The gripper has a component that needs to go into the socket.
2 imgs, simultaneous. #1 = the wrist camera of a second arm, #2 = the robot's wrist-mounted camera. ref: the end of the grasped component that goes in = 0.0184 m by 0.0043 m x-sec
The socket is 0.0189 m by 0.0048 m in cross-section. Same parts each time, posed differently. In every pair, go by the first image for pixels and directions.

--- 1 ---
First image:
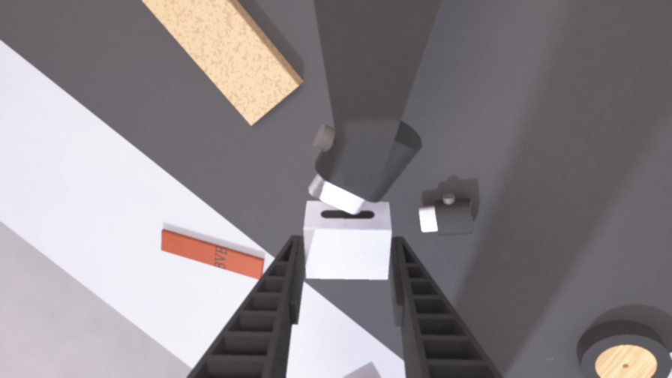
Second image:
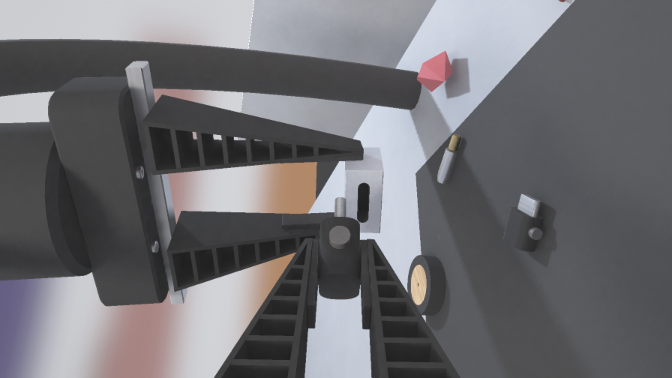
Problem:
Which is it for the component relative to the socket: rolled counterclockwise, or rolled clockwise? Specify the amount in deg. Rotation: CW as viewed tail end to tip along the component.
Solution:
0°
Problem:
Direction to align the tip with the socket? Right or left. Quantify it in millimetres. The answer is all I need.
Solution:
5 mm right
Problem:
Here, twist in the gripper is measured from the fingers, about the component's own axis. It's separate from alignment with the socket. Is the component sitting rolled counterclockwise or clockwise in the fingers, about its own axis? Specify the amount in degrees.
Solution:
0°
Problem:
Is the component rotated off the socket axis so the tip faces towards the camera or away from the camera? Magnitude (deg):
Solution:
1° away
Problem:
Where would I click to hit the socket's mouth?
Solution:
[347, 214]

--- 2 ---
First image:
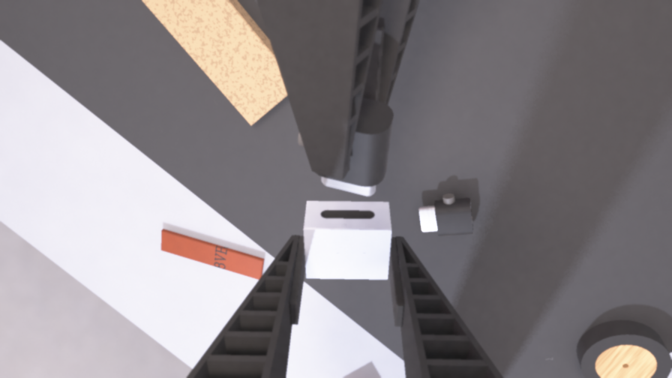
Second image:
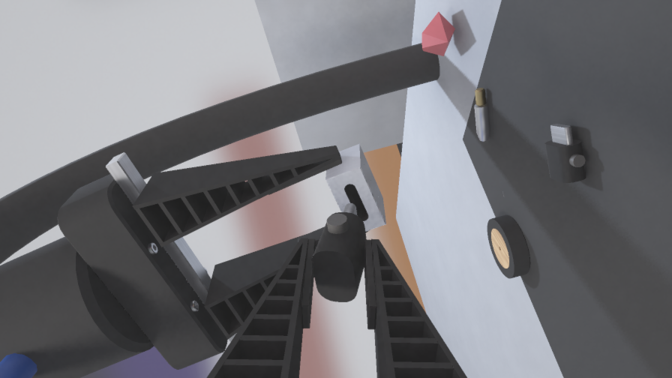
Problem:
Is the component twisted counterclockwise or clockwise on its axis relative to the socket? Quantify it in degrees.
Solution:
16° clockwise
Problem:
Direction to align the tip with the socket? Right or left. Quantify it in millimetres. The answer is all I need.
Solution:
0 mm
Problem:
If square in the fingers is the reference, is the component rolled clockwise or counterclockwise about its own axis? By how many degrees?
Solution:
8° counterclockwise
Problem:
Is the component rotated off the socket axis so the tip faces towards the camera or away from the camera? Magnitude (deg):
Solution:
13° away
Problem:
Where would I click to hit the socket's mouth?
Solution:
[347, 214]

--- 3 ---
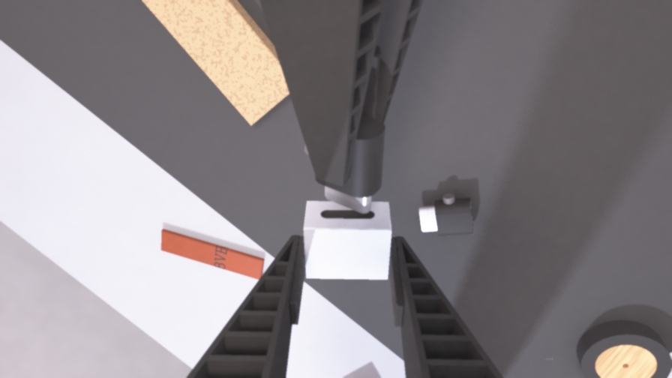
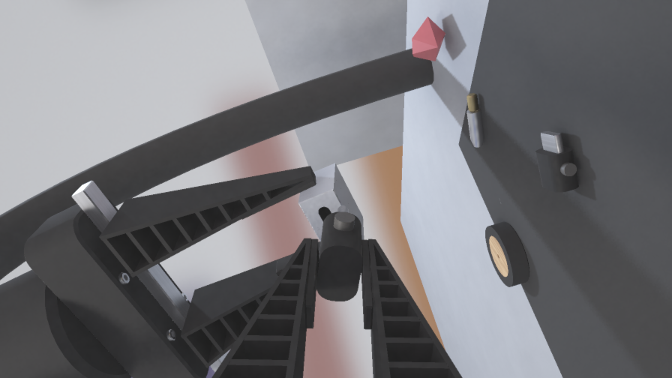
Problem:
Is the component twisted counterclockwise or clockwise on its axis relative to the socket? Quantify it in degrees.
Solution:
32° clockwise
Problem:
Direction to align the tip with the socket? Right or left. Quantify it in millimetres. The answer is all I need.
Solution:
0 mm
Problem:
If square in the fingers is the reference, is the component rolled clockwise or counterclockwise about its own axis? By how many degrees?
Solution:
6° clockwise
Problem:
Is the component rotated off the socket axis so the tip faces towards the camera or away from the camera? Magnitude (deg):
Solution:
0°
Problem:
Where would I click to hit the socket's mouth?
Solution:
[347, 214]
